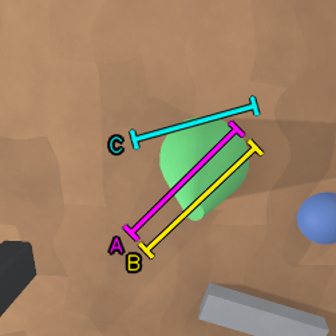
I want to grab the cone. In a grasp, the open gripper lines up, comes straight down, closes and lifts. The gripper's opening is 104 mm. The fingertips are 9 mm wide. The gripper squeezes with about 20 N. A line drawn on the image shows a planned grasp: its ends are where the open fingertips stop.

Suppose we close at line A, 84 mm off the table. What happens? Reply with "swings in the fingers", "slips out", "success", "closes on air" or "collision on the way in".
slips out
